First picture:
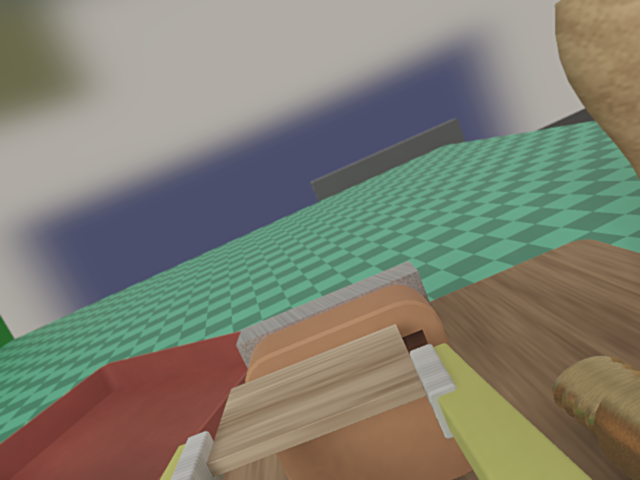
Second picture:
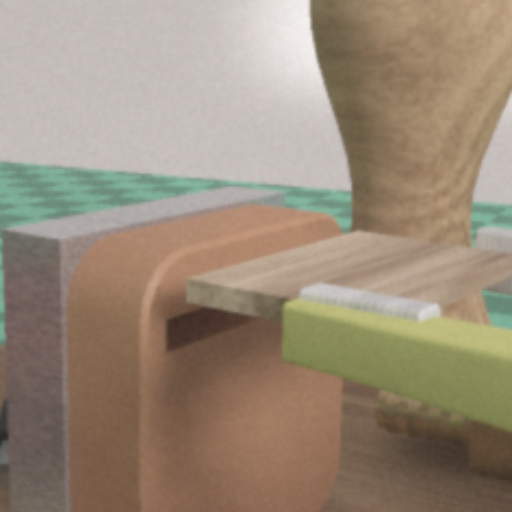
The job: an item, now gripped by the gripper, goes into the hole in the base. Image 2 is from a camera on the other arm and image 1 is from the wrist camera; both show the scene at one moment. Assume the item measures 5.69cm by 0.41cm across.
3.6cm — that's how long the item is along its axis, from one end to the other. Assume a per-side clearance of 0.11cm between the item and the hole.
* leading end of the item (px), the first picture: [314, 362]
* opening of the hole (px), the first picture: [345, 369]
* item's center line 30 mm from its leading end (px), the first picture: [315, 416]
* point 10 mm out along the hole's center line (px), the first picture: [348, 383]
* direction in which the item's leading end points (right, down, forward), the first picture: [-0.01, -0.21, 0.98]
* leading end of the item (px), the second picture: [281, 262]
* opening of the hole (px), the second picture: [259, 303]
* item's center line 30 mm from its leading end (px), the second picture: [421, 286]
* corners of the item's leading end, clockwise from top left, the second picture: [185, 278], [357, 230], [356, 249], [185, 301]
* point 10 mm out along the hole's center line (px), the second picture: [300, 311]
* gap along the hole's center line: 10 mm
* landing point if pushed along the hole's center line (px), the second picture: [239, 255]
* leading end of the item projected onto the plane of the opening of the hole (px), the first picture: [314, 349]
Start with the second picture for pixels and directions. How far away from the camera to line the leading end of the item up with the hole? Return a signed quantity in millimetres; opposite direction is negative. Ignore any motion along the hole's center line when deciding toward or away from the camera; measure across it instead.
10
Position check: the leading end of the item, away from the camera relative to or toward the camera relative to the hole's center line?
toward
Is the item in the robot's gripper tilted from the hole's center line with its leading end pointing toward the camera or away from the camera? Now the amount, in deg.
away, 1 degree
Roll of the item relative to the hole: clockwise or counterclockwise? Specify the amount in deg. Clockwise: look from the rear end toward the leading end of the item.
0 degrees
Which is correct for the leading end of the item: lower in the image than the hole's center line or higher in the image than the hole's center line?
higher
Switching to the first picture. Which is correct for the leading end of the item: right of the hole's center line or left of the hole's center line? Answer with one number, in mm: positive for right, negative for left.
-10
